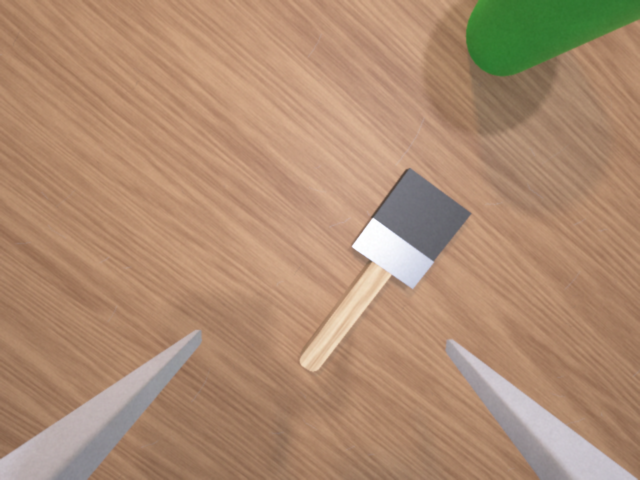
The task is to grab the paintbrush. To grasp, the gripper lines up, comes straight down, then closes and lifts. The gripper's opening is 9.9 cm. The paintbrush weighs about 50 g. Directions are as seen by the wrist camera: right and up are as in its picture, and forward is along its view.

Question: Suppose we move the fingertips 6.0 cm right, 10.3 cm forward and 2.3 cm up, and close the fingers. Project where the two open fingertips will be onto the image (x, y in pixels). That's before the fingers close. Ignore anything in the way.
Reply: [335, 261] and [462, 265]

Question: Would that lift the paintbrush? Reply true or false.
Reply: true
